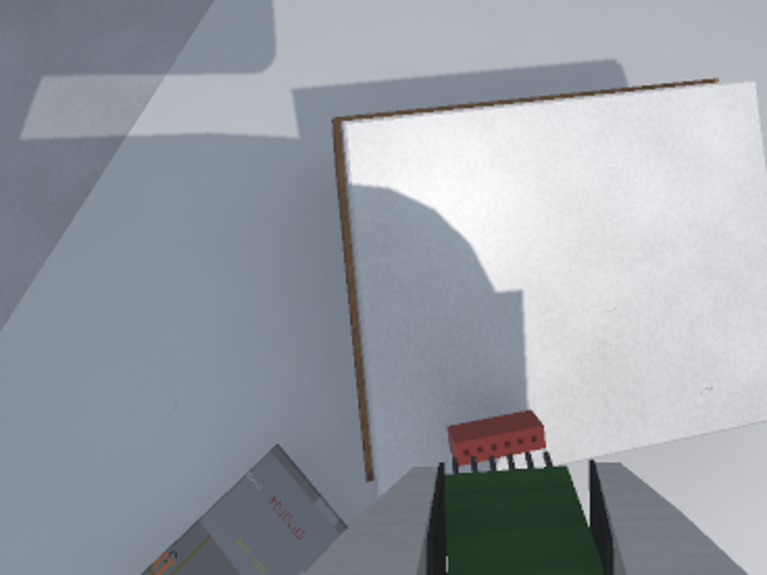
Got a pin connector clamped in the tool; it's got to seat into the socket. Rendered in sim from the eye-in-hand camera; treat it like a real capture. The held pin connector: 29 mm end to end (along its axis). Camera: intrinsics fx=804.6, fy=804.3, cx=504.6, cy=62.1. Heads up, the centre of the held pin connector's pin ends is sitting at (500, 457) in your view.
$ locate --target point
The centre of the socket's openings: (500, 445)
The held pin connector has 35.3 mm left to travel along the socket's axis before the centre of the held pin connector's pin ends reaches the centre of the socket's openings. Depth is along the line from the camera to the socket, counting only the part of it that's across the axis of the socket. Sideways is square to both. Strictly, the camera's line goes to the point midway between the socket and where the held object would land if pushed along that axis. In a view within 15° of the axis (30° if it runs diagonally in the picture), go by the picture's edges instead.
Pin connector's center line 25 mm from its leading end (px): (523, 571)
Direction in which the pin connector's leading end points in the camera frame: [-0.11, -0.01, 0.99]
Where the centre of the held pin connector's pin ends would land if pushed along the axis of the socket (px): (458, 381)
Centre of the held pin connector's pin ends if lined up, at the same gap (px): (555, 540)
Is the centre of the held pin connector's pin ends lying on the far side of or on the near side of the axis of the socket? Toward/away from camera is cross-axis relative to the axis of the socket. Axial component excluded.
Near side
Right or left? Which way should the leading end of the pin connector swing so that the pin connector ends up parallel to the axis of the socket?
Left
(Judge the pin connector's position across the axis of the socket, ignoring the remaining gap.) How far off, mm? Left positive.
0.9 mm
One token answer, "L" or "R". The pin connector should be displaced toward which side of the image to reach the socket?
R
